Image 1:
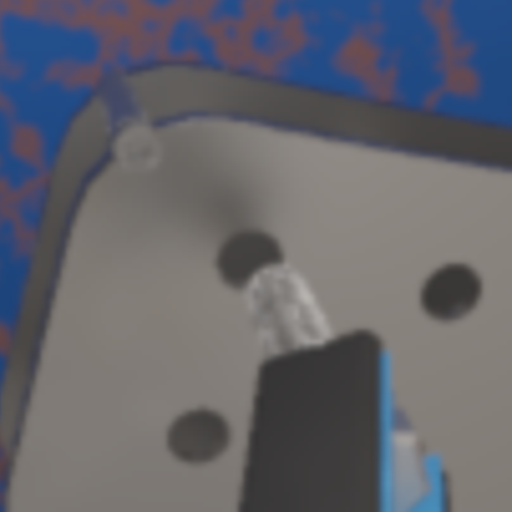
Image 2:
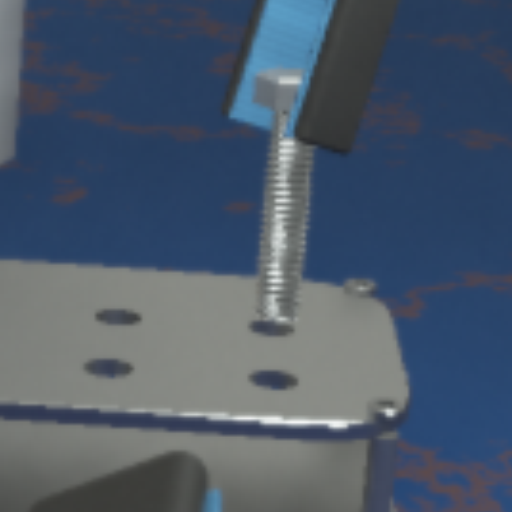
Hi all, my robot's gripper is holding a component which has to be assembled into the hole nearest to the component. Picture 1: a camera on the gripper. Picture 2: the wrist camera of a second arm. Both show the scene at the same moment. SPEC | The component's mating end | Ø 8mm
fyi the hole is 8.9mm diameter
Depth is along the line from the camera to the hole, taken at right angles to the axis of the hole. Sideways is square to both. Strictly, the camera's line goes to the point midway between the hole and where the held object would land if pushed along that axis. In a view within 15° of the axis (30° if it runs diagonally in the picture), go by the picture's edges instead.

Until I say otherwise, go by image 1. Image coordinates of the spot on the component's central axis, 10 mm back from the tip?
(292, 331)

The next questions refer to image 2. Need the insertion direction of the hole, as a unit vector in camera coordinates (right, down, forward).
[-0.07, 0.98, 0.21]

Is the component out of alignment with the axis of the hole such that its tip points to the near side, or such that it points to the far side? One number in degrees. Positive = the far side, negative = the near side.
-2

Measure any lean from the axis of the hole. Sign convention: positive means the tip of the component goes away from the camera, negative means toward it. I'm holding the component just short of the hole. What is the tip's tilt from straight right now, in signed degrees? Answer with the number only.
-2

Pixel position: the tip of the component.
(276, 315)

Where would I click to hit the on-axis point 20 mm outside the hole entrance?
(282, 270)

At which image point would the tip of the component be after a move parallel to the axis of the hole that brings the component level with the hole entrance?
(270, 381)

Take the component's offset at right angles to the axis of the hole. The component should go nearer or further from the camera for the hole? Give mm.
Further, 1.1 mm.

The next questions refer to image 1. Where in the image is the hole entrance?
(250, 261)

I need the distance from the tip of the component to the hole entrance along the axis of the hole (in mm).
12.0

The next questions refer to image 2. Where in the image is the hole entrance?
(273, 379)

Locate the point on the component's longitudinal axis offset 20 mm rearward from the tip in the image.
(286, 203)

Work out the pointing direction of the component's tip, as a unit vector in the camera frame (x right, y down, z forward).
[-0.08, 0.98, 0.17]

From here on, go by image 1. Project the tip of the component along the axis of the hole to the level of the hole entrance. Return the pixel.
(255, 254)

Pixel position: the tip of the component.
(275, 292)

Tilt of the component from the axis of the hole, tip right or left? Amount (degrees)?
2° right

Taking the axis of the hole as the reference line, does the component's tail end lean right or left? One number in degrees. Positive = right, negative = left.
-2
